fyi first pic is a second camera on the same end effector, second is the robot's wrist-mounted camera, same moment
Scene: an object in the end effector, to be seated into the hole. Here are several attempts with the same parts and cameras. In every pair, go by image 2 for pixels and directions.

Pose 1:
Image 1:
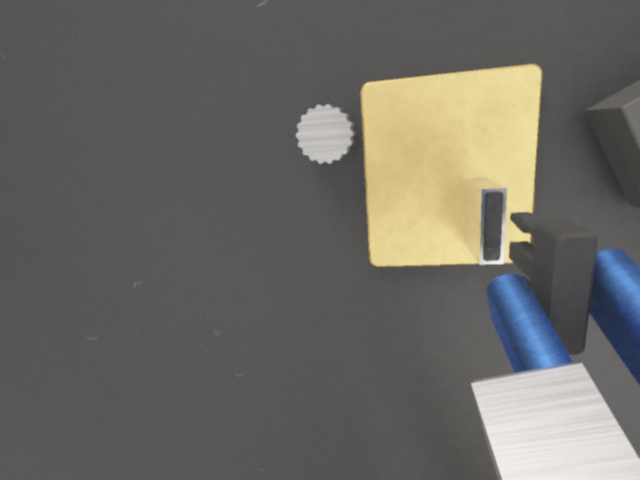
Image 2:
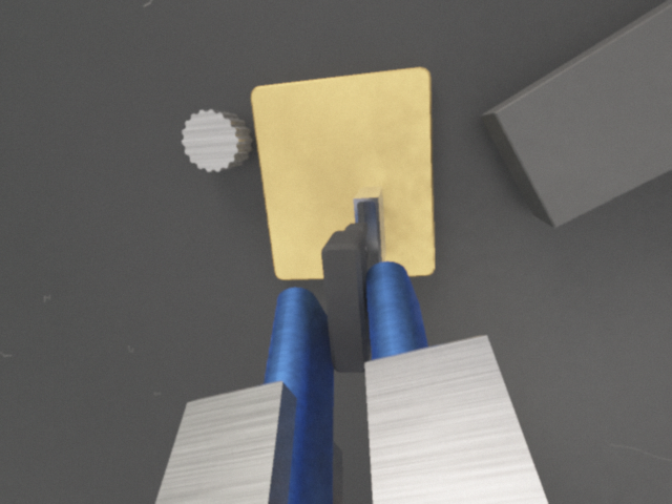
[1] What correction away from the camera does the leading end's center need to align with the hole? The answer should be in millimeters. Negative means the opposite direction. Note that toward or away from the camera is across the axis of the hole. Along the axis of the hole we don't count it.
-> 0.2
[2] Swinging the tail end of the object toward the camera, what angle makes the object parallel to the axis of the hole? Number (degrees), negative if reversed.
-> 0
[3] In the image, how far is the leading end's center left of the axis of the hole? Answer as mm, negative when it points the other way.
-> 0.1
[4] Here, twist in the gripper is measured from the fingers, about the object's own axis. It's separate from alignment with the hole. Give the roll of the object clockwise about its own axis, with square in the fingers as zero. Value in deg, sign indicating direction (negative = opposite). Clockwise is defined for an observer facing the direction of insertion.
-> 15
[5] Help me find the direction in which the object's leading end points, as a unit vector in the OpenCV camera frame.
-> [0.16, -0.28, 0.95]

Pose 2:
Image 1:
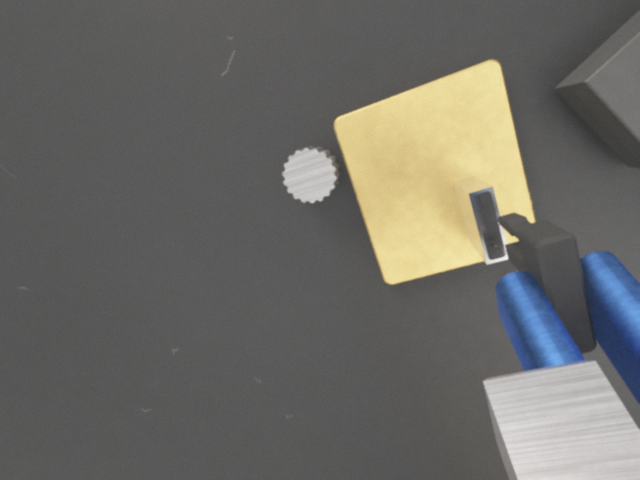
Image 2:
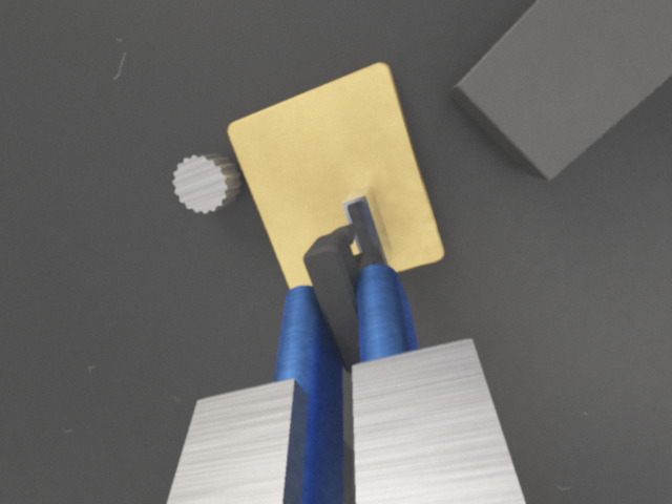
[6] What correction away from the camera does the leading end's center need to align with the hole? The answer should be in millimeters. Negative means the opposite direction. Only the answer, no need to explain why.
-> 0.0
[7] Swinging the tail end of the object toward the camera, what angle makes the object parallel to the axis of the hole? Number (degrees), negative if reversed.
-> 0
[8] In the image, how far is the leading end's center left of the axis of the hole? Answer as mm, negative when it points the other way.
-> 0.0
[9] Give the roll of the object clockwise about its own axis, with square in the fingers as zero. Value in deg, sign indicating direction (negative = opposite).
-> 0
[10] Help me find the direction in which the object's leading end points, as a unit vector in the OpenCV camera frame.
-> [0.16, -0.28, 0.95]

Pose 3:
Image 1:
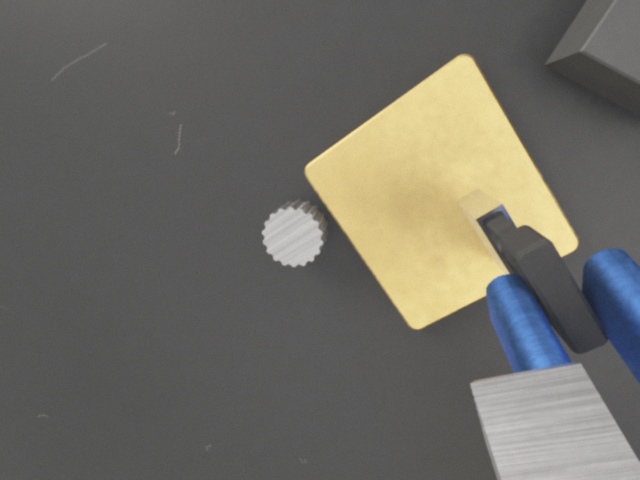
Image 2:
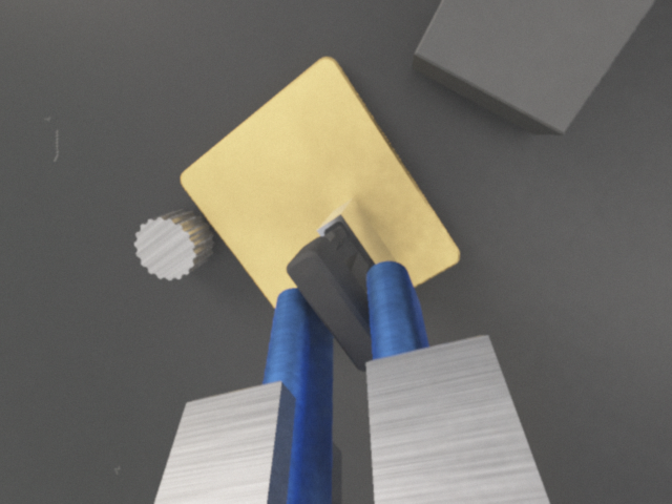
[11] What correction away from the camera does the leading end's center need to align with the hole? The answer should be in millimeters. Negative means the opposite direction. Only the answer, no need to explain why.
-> 0.2
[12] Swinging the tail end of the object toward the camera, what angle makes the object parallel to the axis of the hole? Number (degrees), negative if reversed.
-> 0
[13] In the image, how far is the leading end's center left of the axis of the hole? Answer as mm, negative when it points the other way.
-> 0.3
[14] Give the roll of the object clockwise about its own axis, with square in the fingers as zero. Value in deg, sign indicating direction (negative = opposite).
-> -16
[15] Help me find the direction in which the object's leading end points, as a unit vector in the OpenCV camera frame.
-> [0.16, -0.29, 0.94]
